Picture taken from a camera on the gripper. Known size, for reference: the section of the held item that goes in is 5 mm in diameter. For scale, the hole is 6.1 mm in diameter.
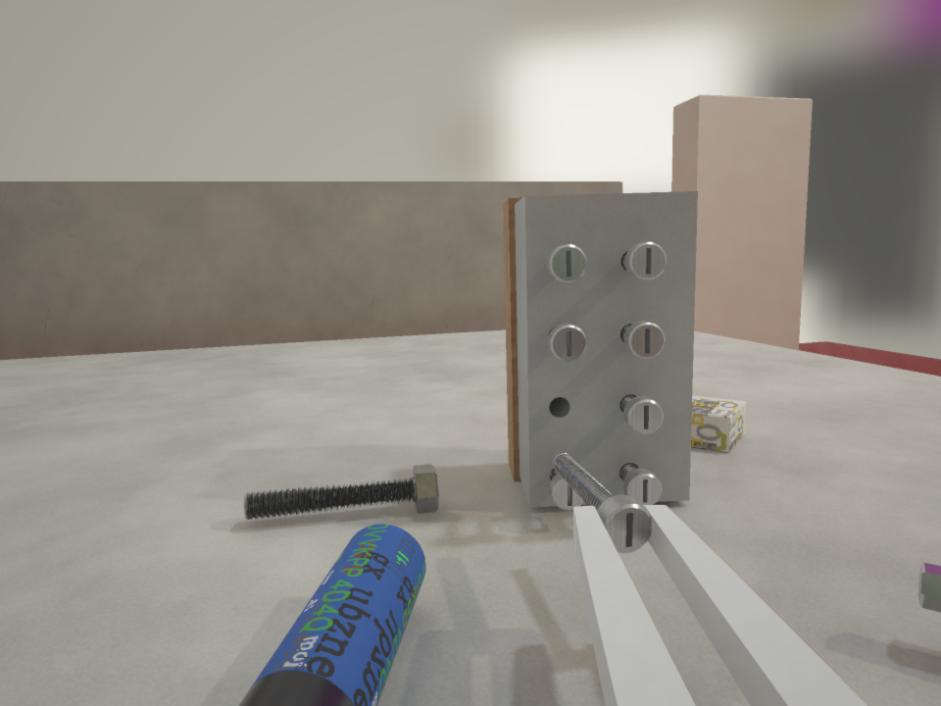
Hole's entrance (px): (559, 407)
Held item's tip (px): (562, 462)
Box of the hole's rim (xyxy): [549, 397, 570, 417]
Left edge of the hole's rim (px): (549, 407)
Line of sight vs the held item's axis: 28°
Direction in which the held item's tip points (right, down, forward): [-0.19, -0.16, 0.97]
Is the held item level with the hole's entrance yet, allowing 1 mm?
No
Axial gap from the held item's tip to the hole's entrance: 29.7 mm
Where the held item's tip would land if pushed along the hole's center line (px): (542, 427)
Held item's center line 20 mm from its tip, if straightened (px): (580, 495)
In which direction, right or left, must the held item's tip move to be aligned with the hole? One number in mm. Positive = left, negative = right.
-4.7
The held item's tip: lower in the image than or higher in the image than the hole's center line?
Lower
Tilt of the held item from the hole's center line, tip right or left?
Left
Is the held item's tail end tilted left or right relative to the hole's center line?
Right
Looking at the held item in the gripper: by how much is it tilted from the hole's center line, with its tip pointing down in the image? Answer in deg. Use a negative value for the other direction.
0
